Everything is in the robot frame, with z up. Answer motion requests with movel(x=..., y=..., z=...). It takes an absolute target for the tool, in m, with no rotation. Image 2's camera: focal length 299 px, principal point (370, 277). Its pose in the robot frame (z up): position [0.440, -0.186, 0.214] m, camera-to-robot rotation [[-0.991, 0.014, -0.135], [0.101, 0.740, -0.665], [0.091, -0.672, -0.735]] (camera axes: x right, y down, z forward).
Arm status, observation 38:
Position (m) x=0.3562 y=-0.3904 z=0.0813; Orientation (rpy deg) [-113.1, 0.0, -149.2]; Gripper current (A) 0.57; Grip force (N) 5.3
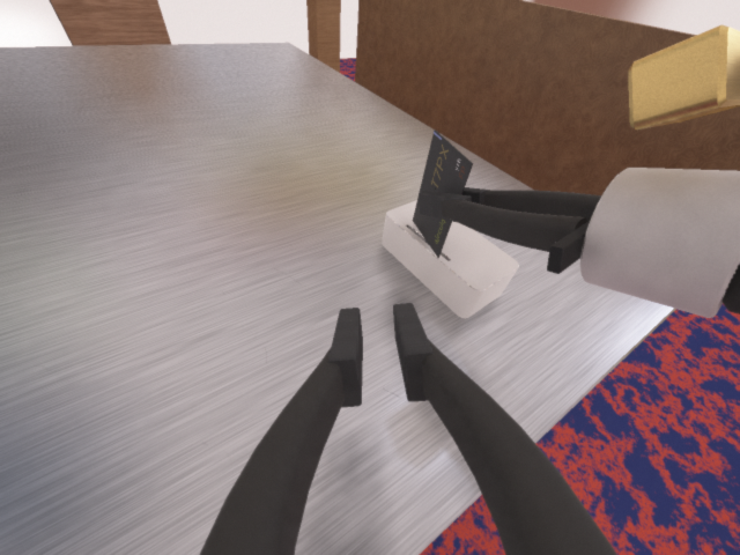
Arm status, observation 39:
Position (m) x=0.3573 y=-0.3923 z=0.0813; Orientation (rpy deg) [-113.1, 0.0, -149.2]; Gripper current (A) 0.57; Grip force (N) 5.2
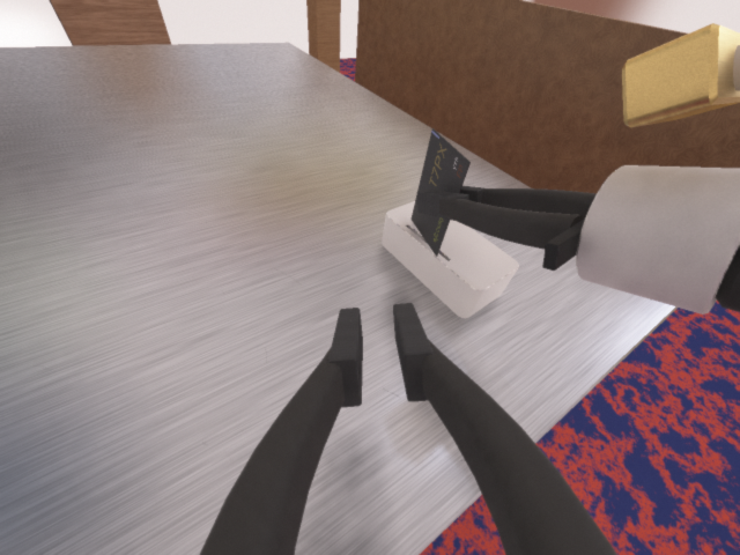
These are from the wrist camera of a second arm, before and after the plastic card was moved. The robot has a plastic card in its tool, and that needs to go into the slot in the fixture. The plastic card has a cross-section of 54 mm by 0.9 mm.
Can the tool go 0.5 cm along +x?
movel(x=0.3623, y=-0.3923, z=0.0813)
